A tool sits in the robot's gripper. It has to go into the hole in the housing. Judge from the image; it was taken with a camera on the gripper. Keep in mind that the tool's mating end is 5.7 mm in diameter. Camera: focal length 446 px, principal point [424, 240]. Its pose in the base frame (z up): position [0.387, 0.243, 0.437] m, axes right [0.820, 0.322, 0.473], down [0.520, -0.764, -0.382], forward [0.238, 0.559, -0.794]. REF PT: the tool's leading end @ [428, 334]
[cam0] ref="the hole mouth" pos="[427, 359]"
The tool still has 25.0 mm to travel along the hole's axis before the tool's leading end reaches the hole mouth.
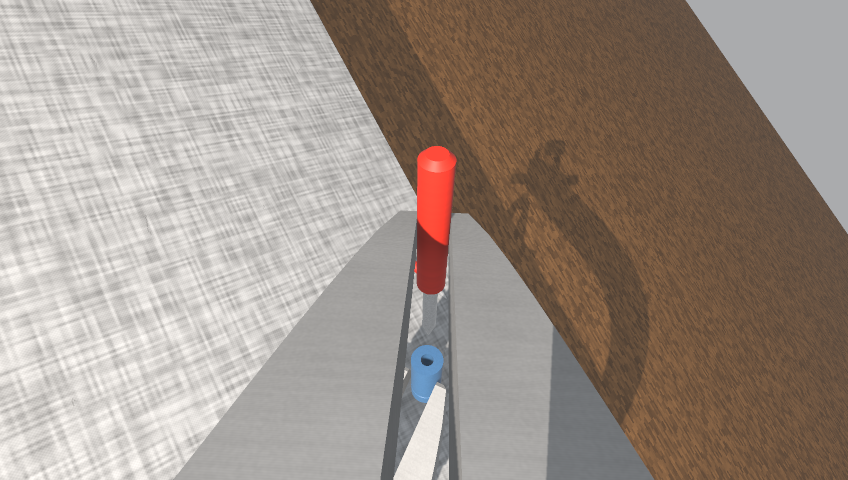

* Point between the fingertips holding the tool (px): [433, 228]
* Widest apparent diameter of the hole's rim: 13 px
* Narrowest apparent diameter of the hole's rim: 12 px
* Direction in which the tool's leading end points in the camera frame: [-0.02, 0.65, 0.76]
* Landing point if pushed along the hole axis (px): [427, 359]
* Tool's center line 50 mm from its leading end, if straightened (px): [431, 263]
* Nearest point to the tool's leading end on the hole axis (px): [428, 334]

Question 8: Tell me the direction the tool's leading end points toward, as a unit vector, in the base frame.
[0.51, -0.08, -0.86]

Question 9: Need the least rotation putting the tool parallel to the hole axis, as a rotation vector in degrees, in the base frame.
[0, 0, 0]
